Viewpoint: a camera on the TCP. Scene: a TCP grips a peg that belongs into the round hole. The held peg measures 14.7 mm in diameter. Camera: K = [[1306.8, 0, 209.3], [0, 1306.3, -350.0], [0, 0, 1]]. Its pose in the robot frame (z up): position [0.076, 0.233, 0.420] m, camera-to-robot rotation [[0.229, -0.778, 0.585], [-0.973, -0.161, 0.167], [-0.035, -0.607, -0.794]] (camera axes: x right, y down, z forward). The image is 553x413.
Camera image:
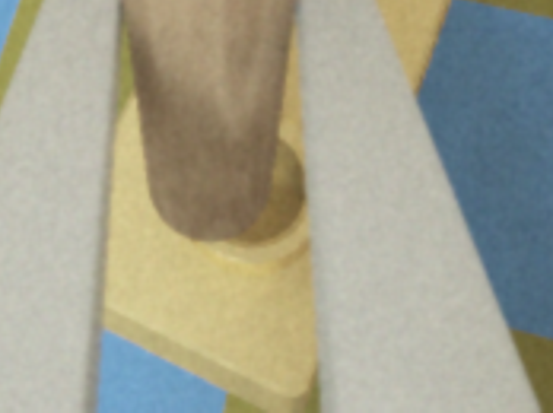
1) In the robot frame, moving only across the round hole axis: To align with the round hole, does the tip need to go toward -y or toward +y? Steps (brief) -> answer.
Move to the right ≈ 4.8 mm, along [0.23, -0.97, 0.00]
Move toward the bottom of the picture ≈ -7.2 mm, along [-0.97, -0.23, 0.00]
y: 4.8 × -0.97 + -7.2 × -0.23 = -3.0 mm
Answer: -y
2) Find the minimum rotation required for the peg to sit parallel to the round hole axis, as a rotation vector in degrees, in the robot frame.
[-2, -1, 0]
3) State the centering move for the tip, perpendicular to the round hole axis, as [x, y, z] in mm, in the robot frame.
[8.1, -3.0, 0.0]
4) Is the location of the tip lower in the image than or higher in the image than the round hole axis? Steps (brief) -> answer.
Tip at [209, 178], round hole at [251, 182]
Gap along the axis ≈ 28.2 mm
Pushed straight in, it lands at [217, 238]
Its miss has a component of 55.9 px toward the bottom of the picture
Scale that way ≈ 7.74 px/mm
Offset = 55.9 / 7.74 = 7.2 mm
Answer: lower
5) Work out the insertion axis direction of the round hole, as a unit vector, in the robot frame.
[0.00, 0.00, -1.00]
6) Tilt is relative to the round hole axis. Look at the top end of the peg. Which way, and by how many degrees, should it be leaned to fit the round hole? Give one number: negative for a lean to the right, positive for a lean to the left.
+2°
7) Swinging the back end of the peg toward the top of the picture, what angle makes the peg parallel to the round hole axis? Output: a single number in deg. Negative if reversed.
0
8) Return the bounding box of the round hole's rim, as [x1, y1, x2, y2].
[197, 127, 306, 240]
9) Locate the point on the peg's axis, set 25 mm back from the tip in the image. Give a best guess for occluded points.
[209, 107]
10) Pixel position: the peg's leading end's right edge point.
[261, 178]
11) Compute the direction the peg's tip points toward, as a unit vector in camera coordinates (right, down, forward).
[0.00, 0.61, 0.79]
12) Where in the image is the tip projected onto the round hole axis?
[249, 115]
